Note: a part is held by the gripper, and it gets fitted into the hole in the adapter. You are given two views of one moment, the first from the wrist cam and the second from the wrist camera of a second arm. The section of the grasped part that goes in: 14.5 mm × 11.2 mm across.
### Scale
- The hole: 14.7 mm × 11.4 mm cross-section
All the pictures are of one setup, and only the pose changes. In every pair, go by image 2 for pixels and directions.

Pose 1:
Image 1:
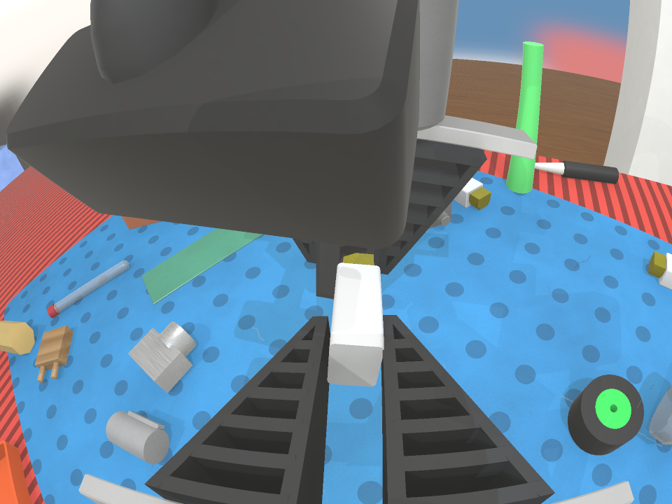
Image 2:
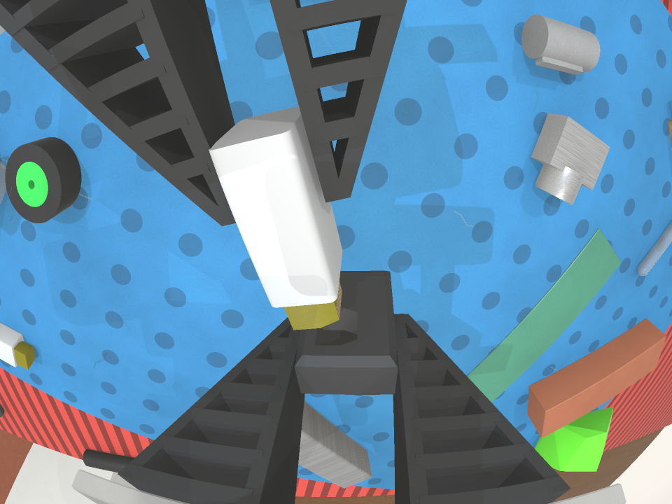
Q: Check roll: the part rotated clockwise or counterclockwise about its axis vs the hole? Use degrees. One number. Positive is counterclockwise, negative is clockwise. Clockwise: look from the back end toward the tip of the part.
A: -1

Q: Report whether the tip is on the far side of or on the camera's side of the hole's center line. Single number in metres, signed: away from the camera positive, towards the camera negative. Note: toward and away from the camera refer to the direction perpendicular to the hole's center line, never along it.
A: -0.004

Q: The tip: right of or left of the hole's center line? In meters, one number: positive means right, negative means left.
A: -0.004

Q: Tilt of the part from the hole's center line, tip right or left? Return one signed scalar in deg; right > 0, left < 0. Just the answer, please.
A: 8

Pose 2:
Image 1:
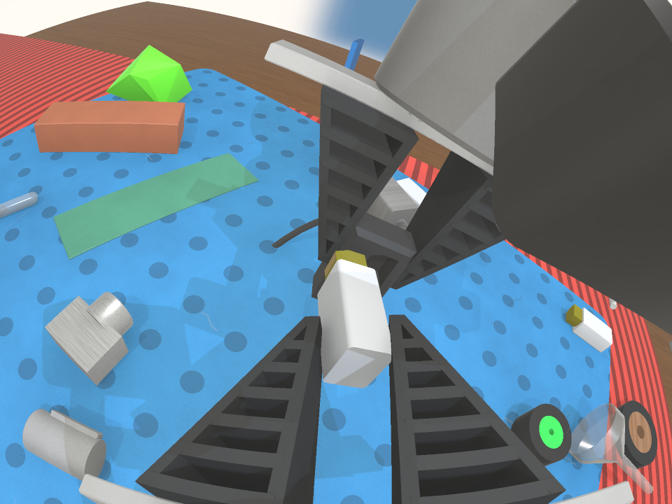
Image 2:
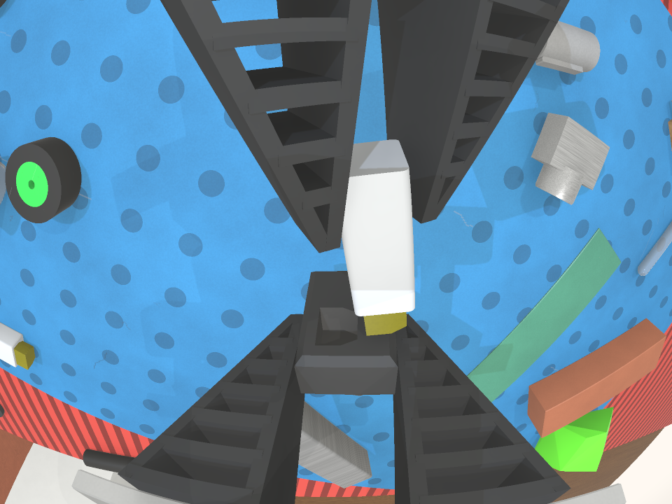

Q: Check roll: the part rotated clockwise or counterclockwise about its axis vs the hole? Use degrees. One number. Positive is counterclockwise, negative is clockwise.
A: 1

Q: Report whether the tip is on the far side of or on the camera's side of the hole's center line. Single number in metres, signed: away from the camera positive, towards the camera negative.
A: 0.002

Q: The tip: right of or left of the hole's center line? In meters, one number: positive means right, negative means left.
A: 0.014

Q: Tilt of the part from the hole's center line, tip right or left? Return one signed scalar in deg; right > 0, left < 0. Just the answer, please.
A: 6

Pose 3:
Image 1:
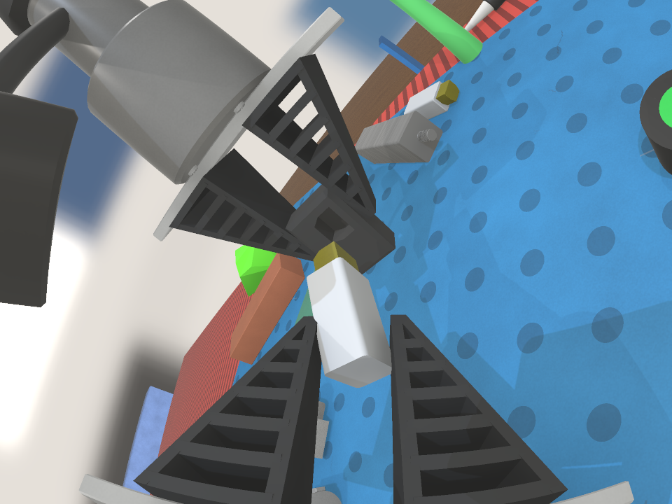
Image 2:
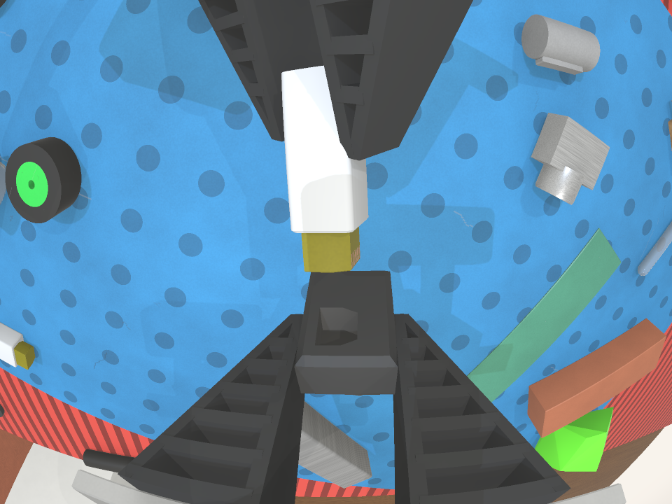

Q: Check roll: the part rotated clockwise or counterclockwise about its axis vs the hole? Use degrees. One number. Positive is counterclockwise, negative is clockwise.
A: -11

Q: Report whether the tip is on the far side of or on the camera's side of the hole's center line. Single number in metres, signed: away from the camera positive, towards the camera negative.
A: 0.003

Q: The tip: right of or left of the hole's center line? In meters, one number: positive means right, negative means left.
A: 0.001

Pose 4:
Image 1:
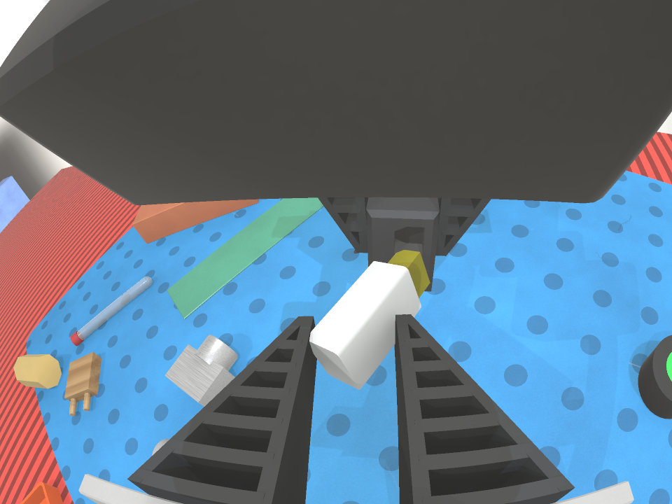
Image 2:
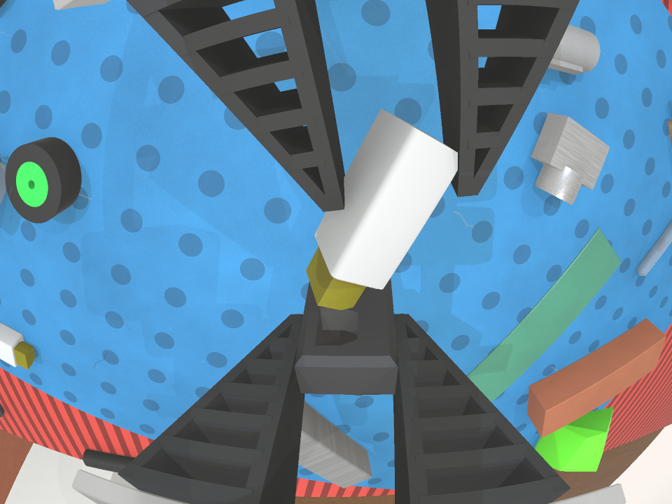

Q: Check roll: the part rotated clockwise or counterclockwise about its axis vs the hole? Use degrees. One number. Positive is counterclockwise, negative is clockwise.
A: 18

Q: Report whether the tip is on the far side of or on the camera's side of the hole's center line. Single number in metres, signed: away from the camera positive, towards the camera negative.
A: 0.002

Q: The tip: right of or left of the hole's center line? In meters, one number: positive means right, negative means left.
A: -0.001

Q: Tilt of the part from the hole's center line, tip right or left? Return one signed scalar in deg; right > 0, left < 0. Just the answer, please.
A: -30
